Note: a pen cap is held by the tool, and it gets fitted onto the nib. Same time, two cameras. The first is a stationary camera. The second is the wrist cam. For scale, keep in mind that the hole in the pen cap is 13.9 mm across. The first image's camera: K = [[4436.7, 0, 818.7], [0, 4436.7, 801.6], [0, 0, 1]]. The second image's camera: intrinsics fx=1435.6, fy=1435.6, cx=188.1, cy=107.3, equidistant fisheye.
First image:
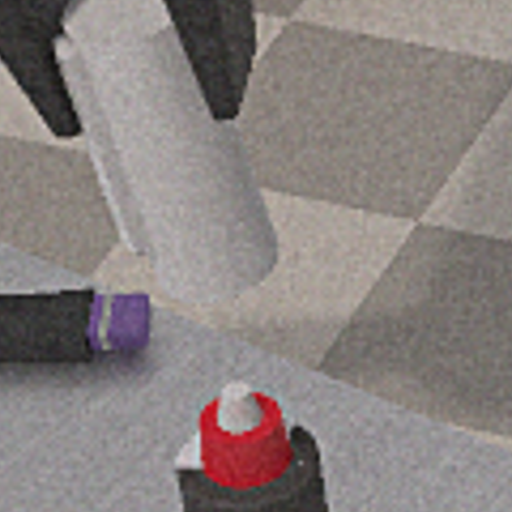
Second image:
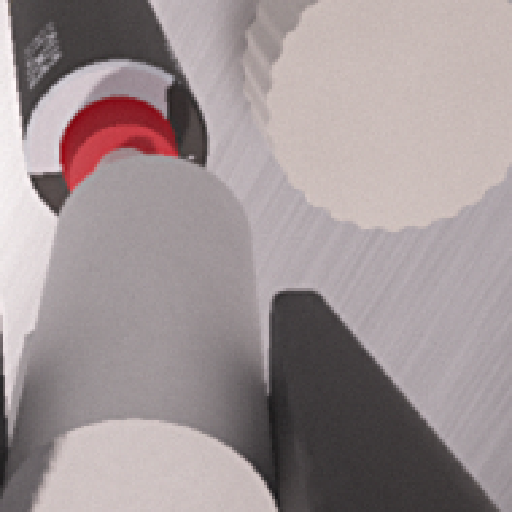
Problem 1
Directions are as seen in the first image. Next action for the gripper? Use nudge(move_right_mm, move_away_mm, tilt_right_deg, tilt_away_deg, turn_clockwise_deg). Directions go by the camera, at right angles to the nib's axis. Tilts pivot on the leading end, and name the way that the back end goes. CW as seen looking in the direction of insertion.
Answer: nudge(-0.8, -3.2, 8, -2, 0)
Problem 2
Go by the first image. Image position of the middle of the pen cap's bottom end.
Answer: (219, 264)
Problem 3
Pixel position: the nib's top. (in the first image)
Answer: (235, 390)
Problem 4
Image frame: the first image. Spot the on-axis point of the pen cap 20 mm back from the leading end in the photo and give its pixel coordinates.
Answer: (177, 146)
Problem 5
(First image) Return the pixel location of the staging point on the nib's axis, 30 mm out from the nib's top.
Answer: (205, 218)
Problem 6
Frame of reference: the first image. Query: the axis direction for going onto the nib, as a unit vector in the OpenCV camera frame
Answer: [0.04, 0.70, 0.71]
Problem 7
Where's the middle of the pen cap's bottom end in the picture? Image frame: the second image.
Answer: (153, 246)
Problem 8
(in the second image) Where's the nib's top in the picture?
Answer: (130, 195)
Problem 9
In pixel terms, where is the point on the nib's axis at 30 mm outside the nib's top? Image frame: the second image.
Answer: (171, 336)
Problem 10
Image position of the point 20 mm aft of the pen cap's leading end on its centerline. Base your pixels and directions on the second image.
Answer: (147, 358)
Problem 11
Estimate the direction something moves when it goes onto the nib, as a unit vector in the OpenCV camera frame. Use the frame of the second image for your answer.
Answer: [-0.15, -0.33, 0.93]
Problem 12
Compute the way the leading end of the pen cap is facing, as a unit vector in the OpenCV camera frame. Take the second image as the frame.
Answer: [0.00, -0.33, 0.94]
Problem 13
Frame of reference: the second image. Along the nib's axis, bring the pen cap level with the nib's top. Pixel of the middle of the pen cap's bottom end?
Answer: (128, 164)
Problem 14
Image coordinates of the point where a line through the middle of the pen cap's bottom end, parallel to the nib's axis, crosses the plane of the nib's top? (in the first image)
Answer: (238, 375)
